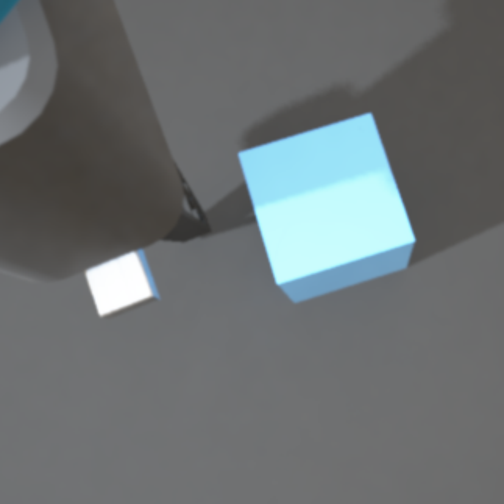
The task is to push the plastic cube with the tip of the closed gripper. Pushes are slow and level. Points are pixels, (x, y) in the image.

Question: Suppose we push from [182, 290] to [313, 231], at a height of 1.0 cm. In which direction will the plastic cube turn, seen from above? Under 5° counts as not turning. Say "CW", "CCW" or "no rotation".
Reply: no rotation
